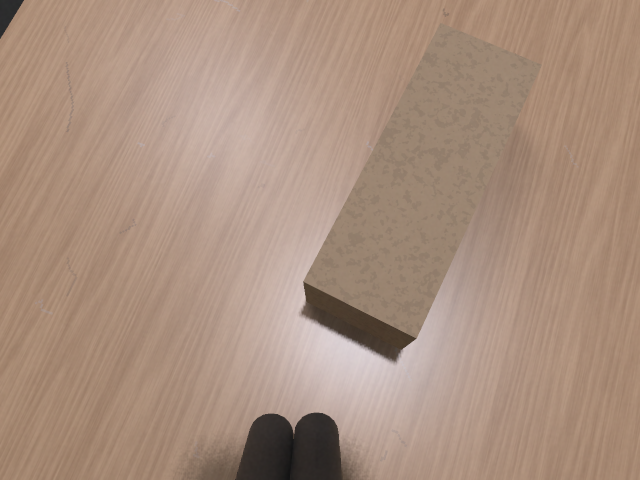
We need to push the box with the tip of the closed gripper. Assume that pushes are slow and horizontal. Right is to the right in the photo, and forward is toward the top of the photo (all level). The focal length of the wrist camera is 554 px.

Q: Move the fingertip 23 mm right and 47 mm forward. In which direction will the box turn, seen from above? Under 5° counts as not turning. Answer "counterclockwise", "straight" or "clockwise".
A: straight
